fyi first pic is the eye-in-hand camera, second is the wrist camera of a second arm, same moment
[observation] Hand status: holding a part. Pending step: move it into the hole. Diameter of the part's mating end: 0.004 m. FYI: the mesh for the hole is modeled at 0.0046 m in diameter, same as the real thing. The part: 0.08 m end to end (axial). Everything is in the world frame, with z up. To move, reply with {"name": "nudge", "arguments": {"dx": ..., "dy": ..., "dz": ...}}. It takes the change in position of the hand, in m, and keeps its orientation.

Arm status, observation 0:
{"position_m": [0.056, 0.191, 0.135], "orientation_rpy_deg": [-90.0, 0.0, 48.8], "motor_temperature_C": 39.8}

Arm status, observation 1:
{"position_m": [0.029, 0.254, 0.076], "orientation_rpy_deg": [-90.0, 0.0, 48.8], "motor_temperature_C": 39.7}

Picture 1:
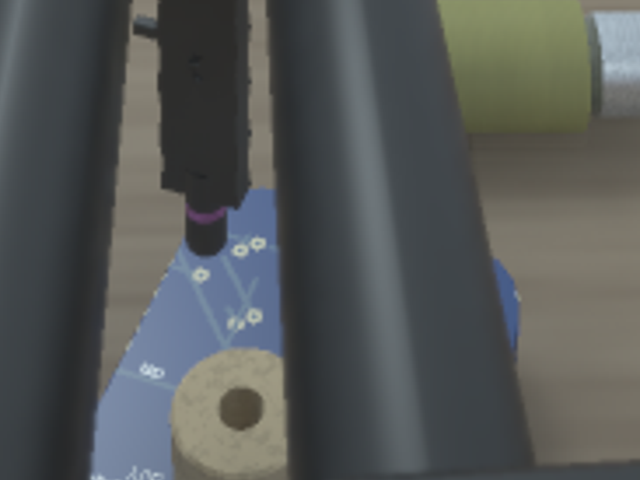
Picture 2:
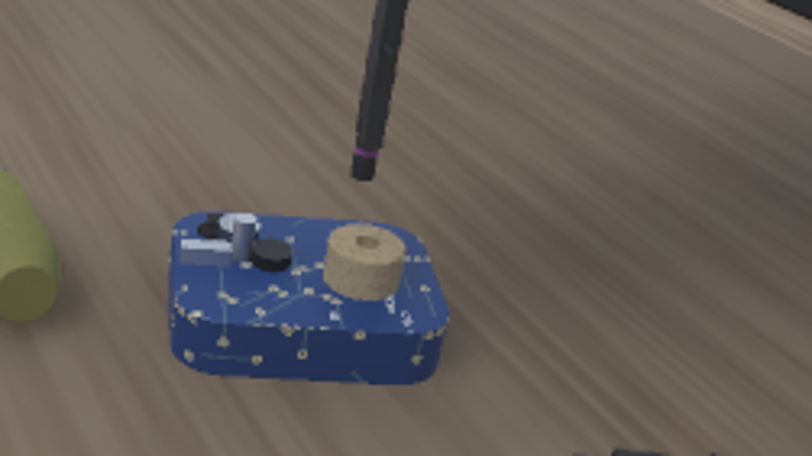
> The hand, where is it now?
[0.029, 0.254, 0.076]

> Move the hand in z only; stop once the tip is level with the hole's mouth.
{"name": "nudge", "arguments": {"dx": 0.000, "dy": 0.000, "dz": -0.015}}

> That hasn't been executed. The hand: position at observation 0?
[0.056, 0.191, 0.135]

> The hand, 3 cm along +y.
{"name": "nudge", "arguments": {"dx": 0.000, "dy": 0.030, "dz": 0.000}}
